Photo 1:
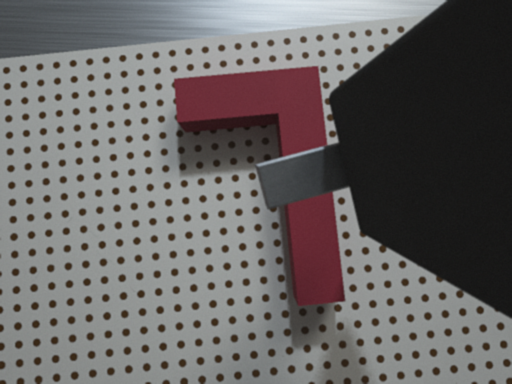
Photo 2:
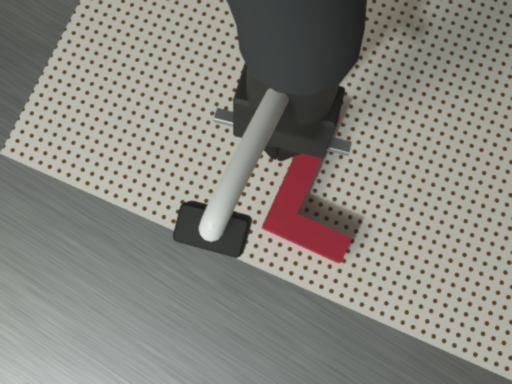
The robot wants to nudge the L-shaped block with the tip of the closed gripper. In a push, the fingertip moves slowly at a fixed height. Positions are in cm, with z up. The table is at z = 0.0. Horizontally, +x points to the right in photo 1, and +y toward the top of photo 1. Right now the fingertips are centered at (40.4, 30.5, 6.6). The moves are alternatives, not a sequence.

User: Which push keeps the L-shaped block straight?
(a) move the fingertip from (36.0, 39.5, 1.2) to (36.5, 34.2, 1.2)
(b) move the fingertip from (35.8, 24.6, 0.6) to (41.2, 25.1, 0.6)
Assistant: (a)

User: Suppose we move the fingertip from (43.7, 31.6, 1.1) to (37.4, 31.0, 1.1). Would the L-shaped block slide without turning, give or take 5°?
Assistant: Yes.

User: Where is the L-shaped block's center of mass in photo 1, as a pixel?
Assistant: (281, 159)
